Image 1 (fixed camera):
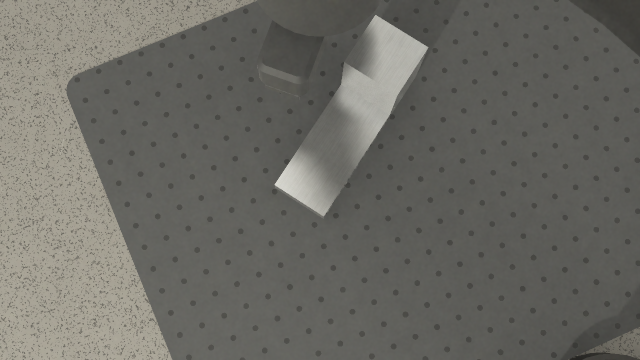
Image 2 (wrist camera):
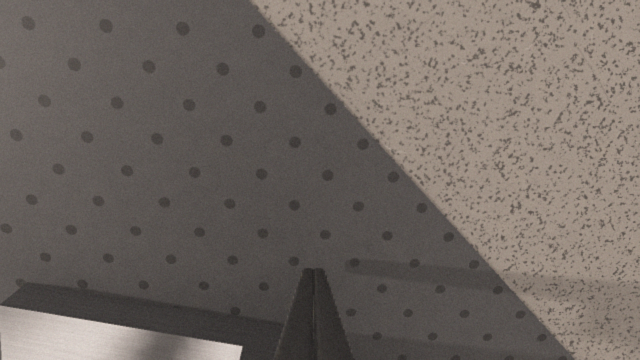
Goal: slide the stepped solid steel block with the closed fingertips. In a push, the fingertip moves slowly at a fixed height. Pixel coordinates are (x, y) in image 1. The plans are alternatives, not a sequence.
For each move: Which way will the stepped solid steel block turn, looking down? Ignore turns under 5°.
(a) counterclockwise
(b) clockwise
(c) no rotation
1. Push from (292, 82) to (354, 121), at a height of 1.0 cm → a
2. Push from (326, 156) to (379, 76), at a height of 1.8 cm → c
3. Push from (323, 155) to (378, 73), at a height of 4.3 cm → c
